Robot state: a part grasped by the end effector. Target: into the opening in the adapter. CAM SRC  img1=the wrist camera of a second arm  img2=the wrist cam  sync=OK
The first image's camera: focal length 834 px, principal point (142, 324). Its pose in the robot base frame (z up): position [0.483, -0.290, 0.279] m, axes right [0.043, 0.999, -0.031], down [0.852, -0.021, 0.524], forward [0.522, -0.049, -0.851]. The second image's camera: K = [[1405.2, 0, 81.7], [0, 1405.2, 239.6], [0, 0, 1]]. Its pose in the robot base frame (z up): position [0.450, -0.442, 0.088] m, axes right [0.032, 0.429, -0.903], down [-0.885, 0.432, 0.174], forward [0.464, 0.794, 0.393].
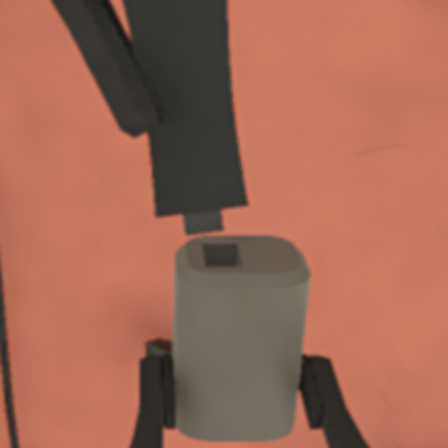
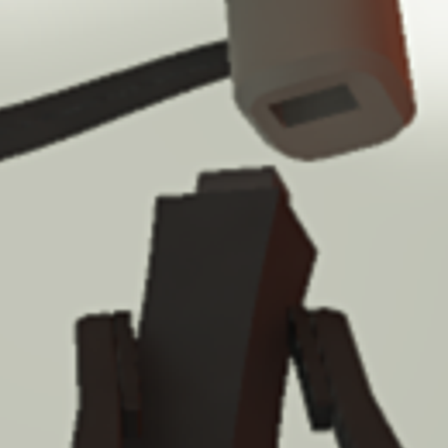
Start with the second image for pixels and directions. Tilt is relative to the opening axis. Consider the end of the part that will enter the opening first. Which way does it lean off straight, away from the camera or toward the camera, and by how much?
Away from the camera, 5°
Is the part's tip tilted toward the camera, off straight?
No.
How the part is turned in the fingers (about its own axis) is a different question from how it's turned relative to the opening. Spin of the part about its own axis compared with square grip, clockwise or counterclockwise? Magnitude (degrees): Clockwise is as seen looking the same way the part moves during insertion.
27 degrees counterclockwise
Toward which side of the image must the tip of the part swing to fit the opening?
Left
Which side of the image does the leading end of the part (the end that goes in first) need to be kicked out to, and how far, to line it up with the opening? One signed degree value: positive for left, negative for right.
13°
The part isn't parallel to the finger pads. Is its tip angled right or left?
right
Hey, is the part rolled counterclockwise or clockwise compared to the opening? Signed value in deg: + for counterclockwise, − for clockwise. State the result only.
-1
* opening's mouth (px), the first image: (221, 254)
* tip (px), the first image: (202, 217)
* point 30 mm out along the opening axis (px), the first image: (229, 101)
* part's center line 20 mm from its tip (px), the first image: (190, 115)
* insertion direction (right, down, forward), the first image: [0.00, 0.87, 0.49]
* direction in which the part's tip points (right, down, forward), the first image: [0.15, 0.76, 0.64]
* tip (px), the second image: (245, 181)
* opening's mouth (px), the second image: (314, 106)
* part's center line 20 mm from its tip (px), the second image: (221, 312)
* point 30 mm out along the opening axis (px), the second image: (337, 305)
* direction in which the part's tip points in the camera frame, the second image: [0.21, -0.85, 0.48]
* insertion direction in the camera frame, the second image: [-0.03, -0.89, 0.45]
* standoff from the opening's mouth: 11.5 mm
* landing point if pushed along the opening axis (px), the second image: (239, 108)
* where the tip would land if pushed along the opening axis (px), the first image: (200, 275)
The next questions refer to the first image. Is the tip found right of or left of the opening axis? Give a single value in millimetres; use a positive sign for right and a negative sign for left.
-3.8
